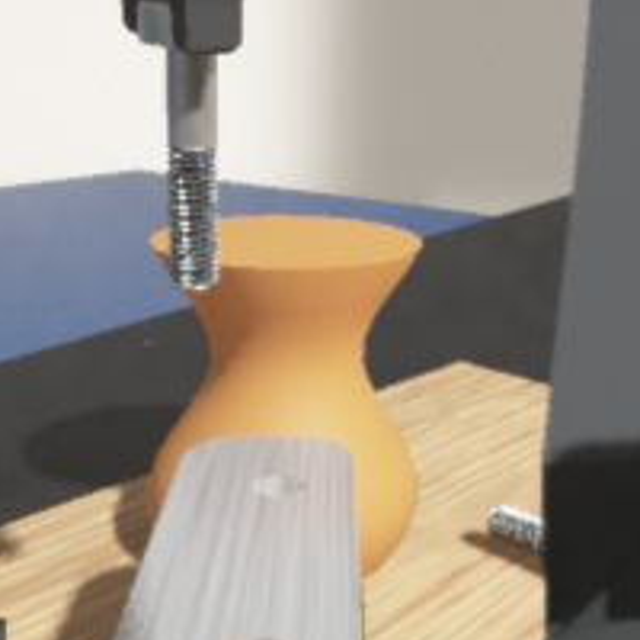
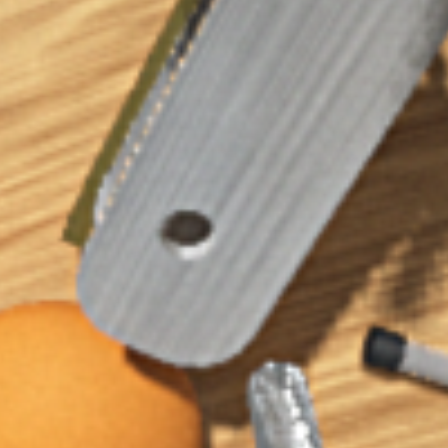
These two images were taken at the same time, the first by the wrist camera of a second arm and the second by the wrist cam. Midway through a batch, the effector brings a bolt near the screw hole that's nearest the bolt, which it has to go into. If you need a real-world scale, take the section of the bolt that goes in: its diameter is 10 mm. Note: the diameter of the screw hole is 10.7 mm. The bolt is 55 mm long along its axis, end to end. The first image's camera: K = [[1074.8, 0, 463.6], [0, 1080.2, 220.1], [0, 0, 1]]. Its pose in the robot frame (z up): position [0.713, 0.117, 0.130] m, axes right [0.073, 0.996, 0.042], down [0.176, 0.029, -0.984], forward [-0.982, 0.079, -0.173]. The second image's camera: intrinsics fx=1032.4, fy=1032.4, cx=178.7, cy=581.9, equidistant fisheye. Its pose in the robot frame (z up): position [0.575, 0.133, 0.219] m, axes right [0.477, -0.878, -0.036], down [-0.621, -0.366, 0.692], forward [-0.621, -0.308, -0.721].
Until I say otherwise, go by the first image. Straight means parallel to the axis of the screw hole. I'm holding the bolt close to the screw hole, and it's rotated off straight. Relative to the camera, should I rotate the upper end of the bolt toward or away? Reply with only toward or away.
away
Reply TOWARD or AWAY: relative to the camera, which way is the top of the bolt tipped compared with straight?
TOWARD
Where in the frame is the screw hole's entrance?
(279, 485)
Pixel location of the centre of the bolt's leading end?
(193, 282)
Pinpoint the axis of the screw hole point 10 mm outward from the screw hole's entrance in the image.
(280, 440)
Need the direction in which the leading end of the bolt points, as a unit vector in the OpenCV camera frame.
[-0.06, 0.96, 0.28]
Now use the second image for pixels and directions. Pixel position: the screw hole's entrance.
(186, 234)
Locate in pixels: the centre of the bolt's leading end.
(277, 388)
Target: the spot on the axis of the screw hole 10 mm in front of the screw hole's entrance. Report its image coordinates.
(185, 256)
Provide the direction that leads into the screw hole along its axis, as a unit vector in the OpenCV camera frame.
[0.04, -0.69, 0.72]
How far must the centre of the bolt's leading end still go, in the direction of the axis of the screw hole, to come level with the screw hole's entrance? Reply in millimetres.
44 mm
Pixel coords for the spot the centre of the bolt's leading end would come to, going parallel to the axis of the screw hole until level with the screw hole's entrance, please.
(268, 268)
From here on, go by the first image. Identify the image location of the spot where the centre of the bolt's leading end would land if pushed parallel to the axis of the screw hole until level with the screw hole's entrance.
(194, 487)
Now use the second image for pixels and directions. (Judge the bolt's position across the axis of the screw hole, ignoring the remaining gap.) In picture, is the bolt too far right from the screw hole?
Yes
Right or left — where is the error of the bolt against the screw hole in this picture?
Right
